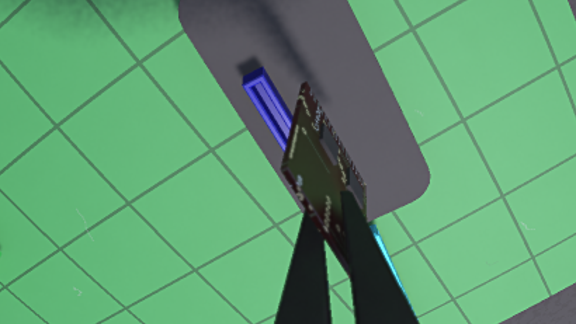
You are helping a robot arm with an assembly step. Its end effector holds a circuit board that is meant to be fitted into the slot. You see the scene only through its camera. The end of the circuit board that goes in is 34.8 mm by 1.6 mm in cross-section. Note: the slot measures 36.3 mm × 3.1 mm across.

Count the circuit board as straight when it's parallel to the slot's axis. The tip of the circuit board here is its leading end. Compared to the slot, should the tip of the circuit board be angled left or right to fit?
Left.
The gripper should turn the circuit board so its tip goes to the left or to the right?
So the tip goes to the left.
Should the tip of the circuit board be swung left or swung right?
It should be swung left.
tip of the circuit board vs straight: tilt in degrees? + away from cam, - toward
+5°
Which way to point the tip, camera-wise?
Toward the camera.
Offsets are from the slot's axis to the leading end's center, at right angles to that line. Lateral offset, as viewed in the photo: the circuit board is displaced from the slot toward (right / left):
Right
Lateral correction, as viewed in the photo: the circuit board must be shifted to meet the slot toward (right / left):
Left
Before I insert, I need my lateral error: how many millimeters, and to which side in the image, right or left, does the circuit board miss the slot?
14 mm, right
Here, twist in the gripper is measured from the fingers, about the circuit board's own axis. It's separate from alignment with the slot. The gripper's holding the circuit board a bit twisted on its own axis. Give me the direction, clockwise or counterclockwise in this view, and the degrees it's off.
Counterclockwise, 23°
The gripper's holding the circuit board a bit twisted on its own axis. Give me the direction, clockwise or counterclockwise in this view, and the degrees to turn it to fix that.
Clockwise, 23°
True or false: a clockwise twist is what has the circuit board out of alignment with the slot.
False
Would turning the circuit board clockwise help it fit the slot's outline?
Yes.
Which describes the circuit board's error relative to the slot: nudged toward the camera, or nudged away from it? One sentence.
It's nudged toward the camera.
